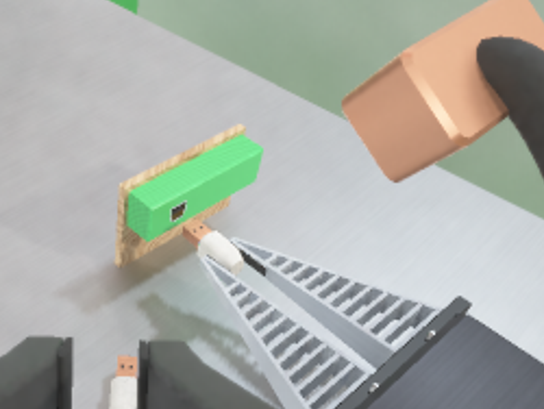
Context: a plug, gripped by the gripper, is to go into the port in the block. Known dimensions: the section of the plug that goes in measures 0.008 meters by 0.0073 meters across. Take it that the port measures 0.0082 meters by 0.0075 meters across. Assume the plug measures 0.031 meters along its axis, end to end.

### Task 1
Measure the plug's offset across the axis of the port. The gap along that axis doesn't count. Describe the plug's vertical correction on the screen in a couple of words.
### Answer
Move it up

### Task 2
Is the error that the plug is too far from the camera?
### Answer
Yes
